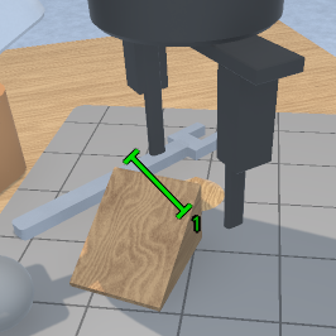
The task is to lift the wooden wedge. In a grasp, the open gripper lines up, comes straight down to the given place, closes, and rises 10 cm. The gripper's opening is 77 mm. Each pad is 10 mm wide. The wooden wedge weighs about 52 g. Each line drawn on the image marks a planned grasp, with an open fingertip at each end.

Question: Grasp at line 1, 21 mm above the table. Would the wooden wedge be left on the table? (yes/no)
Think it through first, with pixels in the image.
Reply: Open fingertips: (131, 156) and (184, 211)
Way in: a finger hits the wooden wedge at (191, 183).
Answer: yes
